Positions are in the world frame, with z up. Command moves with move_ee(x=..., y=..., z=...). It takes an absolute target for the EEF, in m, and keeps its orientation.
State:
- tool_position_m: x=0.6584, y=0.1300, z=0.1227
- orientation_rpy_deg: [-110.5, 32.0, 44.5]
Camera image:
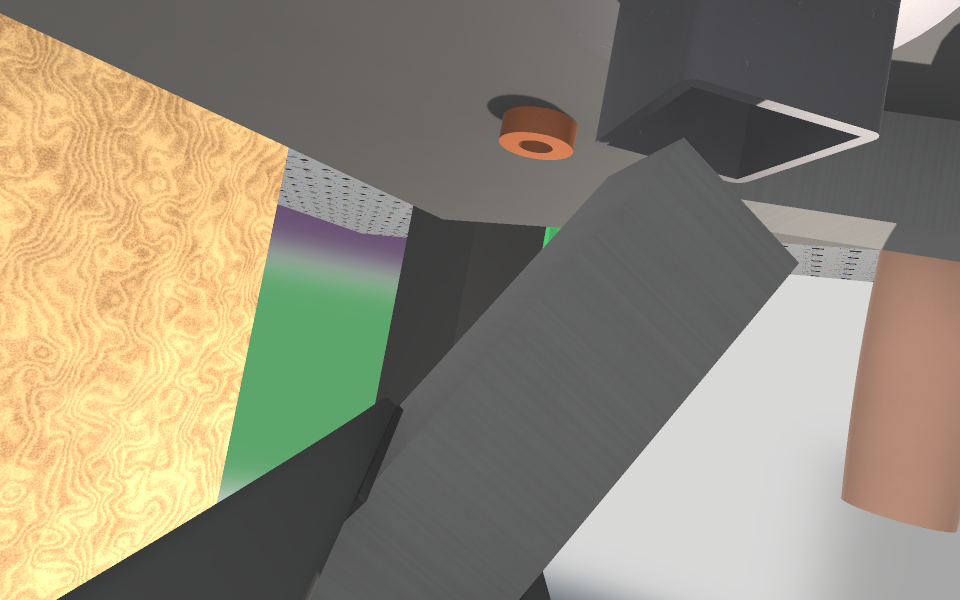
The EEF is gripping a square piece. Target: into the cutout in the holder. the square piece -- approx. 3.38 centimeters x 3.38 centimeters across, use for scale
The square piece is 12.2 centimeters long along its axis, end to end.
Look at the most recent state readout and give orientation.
[-110.5, 32.0, 44.5]

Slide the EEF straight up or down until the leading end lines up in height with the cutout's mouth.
move_ee(x=0.6584, y=0.1300, z=0.1074)
